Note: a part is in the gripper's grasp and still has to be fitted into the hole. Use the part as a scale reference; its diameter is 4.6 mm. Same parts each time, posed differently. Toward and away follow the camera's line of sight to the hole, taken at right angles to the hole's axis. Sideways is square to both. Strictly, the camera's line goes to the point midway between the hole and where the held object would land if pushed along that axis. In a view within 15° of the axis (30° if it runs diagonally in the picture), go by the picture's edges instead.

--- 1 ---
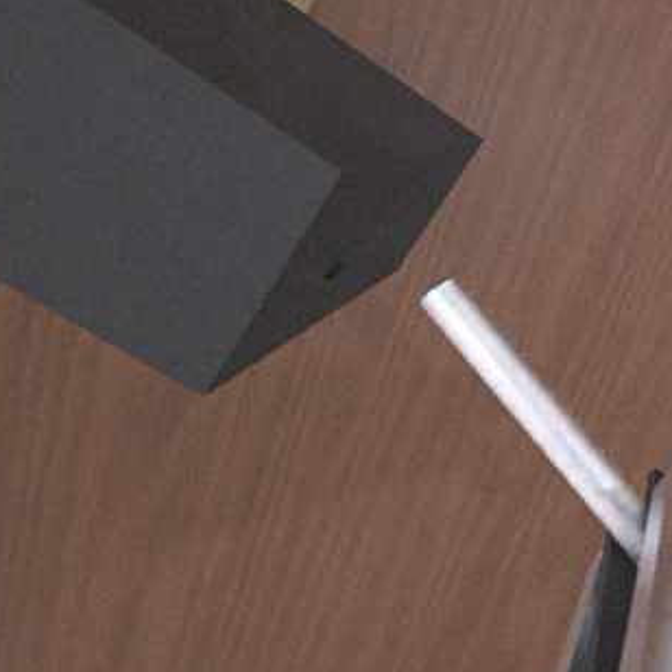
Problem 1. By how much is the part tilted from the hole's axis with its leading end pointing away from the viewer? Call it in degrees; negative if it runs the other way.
+5
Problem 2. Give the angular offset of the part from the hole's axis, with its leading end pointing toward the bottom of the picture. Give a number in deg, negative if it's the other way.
-16
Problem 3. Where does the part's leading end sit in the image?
(436, 286)
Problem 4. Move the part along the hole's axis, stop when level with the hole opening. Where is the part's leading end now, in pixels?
(370, 243)
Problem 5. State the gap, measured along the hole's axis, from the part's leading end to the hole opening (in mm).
7.6

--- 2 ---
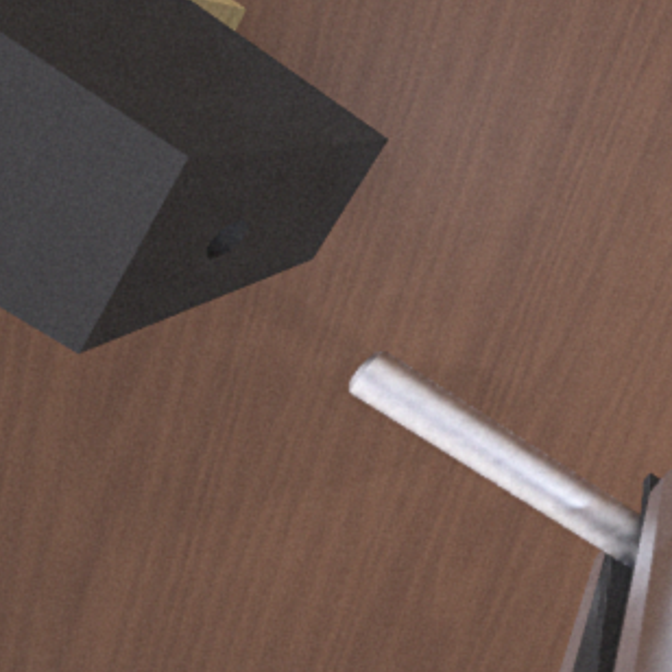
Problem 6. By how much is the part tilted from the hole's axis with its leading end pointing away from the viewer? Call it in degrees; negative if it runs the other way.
0
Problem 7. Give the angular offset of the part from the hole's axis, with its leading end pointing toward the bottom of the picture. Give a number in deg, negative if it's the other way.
0
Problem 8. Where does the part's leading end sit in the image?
(363, 368)
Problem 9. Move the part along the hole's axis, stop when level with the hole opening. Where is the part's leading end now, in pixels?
(164, 241)
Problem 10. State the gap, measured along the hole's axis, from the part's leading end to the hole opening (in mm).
20.3

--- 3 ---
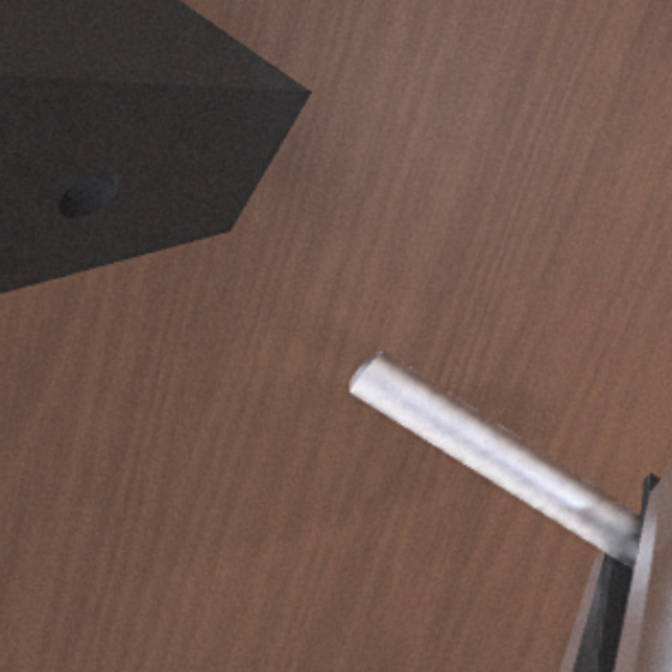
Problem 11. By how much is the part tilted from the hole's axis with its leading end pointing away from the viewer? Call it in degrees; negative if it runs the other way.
0
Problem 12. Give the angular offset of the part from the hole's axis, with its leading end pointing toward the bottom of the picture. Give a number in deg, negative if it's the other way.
0
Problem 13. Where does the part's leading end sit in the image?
(363, 368)
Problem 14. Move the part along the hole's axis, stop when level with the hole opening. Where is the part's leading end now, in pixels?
(90, 195)
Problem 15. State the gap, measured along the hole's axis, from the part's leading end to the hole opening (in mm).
27.3

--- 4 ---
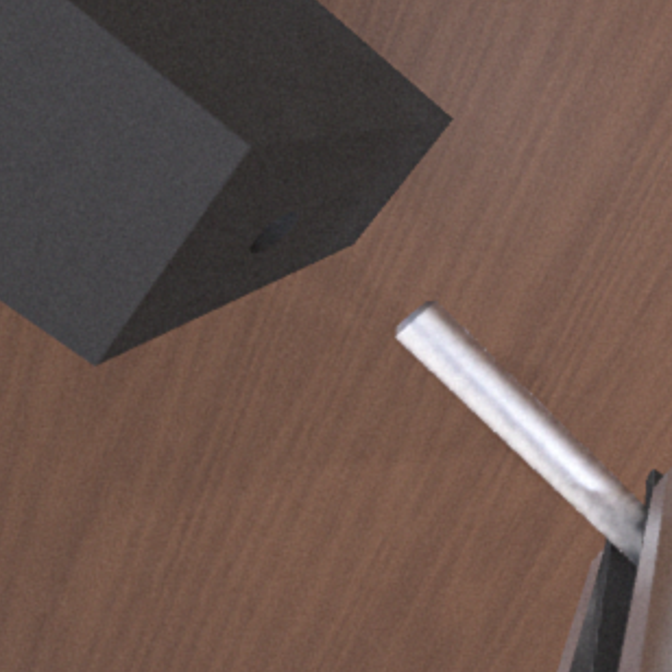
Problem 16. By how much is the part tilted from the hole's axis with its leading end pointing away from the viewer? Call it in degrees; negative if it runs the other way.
-4
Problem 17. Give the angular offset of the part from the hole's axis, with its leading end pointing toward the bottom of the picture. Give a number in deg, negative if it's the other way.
-5
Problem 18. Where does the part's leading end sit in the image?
(411, 314)
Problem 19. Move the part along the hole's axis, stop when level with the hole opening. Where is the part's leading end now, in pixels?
(285, 214)
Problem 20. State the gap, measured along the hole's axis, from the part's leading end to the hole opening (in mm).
13.5

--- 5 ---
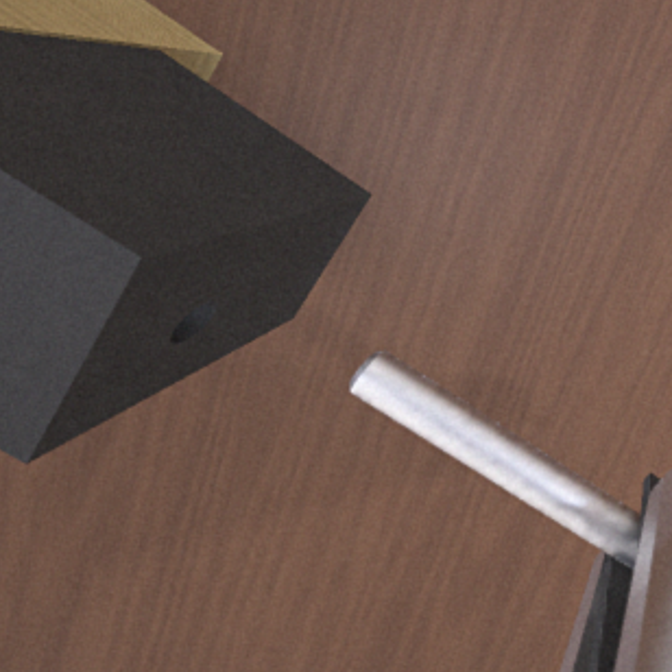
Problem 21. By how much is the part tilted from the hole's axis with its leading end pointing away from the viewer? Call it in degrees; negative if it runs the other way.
0
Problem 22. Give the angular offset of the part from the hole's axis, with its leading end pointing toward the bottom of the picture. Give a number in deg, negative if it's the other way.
0
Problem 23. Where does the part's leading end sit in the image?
(363, 367)
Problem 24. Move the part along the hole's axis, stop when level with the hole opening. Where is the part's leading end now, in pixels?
(206, 268)
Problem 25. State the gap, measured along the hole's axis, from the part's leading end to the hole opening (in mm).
16.1
